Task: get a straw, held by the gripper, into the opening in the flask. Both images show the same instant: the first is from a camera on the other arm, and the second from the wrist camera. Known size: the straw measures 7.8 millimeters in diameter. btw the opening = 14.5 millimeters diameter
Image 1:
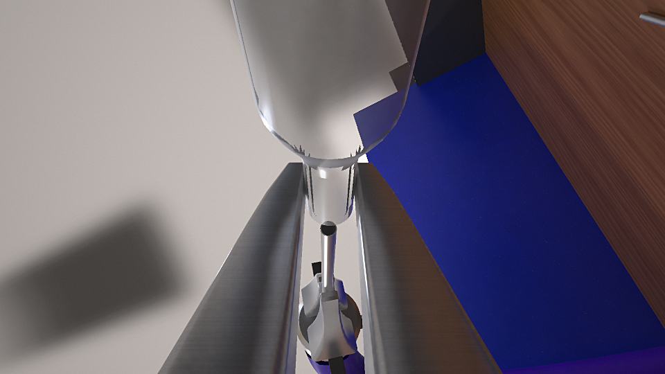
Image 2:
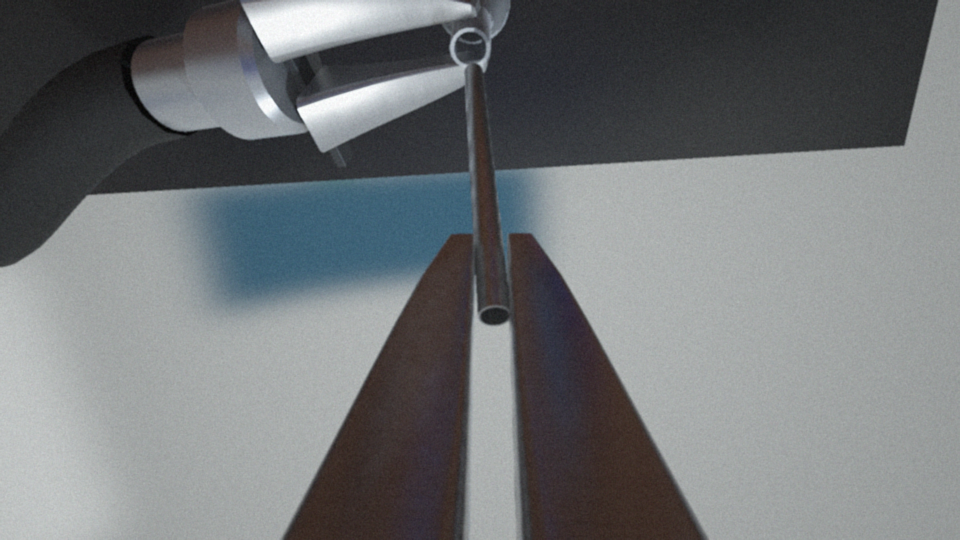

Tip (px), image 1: (328,228)
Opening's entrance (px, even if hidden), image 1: (330,206)
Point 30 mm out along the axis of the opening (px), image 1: (330,239)
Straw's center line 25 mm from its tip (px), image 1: (328,248)
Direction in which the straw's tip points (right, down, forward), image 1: [0.01, -0.51, -0.86]
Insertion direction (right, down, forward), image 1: [0.00, -0.56, -0.83]
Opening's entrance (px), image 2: (470,48)
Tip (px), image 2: (473,72)
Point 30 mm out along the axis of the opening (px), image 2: (468,79)
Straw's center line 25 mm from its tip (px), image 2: (476,102)
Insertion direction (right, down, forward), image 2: [0.02, -0.74, 0.68]
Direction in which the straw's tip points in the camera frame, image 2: [-0.04, -0.73, 0.68]
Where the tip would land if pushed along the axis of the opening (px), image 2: (474,49)
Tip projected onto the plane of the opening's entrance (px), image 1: (328,202)
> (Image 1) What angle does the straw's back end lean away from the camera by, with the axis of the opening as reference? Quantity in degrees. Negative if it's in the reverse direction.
+3
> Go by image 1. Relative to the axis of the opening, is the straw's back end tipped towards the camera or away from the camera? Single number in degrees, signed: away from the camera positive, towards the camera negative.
+3
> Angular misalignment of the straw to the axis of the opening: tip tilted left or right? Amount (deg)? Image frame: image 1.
1° right
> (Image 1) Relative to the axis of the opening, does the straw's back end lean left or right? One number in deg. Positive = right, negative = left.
-1
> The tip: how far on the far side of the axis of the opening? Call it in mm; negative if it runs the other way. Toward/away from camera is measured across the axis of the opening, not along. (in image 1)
+2
